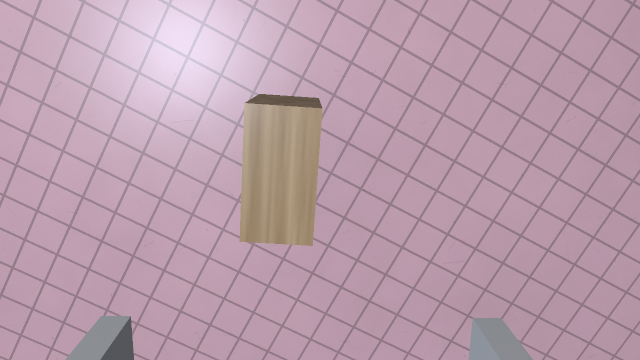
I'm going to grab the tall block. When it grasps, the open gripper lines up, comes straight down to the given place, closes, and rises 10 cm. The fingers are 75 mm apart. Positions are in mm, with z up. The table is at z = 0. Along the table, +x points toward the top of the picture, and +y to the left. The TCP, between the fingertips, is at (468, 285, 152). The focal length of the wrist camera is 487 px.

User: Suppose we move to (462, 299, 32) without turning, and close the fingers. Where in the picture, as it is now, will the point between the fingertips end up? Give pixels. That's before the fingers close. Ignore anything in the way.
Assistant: (275, 217)

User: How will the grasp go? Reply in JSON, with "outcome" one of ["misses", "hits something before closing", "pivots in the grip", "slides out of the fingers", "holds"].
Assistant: {"outcome": "holds"}

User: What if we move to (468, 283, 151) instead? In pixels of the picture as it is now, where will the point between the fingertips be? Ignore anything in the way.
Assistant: (314, 351)

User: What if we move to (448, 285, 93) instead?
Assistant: (304, 307)
